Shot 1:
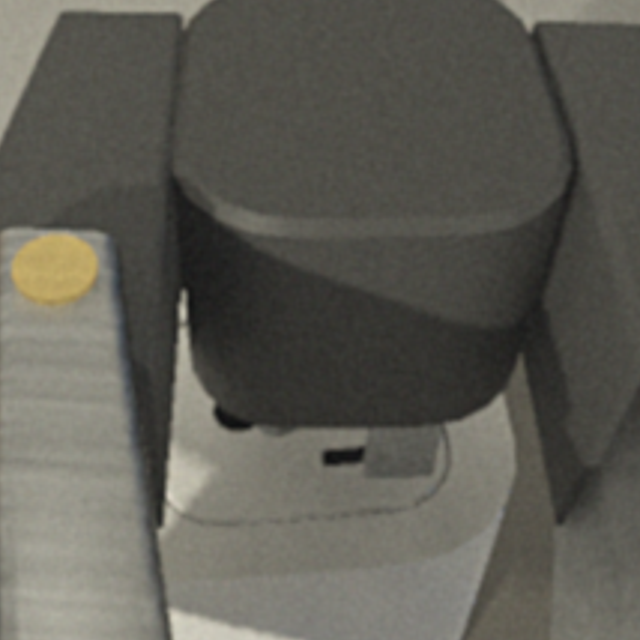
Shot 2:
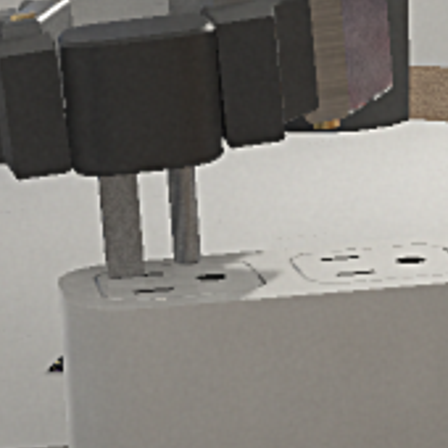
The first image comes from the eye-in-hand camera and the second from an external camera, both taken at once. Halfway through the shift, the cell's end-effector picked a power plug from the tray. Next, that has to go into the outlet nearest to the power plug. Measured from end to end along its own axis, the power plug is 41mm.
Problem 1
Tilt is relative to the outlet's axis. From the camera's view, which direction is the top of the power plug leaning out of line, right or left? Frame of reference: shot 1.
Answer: Right
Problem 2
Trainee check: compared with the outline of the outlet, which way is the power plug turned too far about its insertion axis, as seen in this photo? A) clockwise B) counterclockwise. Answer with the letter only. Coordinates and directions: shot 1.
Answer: A
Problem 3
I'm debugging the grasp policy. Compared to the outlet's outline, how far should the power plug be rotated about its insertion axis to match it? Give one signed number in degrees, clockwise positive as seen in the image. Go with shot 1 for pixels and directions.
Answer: -4°
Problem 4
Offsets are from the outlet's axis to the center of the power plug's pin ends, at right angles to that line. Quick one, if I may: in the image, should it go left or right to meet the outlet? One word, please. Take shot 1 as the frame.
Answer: left
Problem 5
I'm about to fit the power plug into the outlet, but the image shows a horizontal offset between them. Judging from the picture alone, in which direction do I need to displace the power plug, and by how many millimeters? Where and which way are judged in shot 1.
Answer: Left, 4 mm.
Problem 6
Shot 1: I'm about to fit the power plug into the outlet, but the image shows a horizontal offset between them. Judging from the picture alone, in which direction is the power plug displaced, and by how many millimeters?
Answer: Right, 4 mm.
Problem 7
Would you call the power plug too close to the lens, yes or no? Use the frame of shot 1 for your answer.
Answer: Yes
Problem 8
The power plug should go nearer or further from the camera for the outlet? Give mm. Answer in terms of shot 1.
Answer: Further, 3 mm.
